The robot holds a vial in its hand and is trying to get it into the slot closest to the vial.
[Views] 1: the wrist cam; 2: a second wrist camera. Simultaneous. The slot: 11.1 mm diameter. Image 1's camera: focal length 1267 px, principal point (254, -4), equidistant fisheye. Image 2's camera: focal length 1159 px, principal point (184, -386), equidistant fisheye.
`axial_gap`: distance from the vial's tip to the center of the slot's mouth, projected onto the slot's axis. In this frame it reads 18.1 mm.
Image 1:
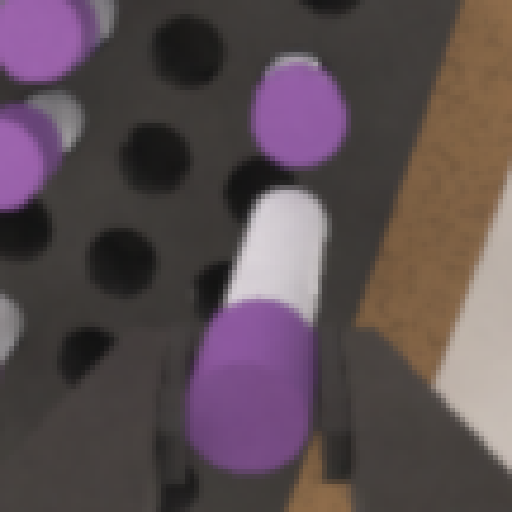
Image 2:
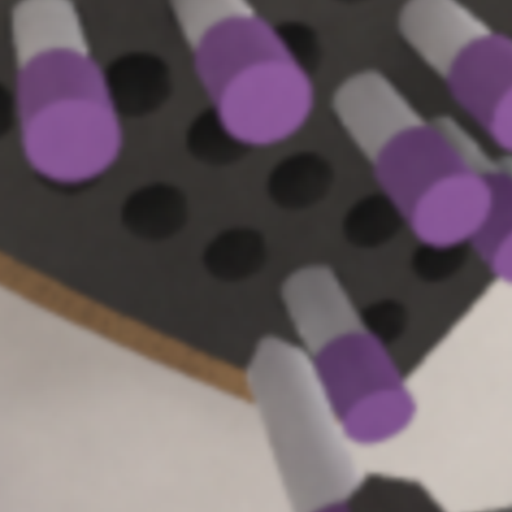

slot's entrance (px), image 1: (261, 193)
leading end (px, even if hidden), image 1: (293, 203)
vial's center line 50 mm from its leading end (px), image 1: (257, 365)
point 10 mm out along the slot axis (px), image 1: (260, 207)
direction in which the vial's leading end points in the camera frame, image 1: [0.10, -0.16, 0.98]
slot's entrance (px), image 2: (236, 254)
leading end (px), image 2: (268, 342)
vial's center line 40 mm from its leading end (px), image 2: (329, 503)
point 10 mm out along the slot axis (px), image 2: (252, 289)
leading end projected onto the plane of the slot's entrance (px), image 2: (239, 278)
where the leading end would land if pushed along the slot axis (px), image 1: (291, 178)

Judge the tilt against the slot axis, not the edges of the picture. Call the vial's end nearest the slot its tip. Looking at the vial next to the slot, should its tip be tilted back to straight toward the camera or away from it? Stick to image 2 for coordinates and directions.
Its tip should be tilted back toward the camera.

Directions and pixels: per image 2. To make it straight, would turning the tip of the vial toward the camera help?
Yes

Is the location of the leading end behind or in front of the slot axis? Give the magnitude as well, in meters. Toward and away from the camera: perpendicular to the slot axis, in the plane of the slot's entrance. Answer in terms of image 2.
behind, 0.0049 m

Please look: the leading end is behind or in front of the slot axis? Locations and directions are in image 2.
behind
